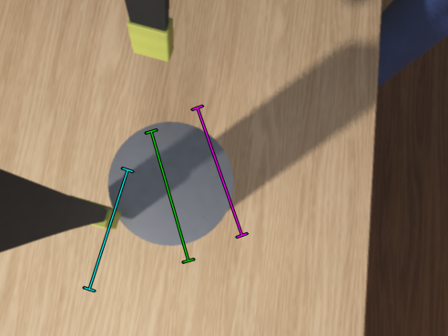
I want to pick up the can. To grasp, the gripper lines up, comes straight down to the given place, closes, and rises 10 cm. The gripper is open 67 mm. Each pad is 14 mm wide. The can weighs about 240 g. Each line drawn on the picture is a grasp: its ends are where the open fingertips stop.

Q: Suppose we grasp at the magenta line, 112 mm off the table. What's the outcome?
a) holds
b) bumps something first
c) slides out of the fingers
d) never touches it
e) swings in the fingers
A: c
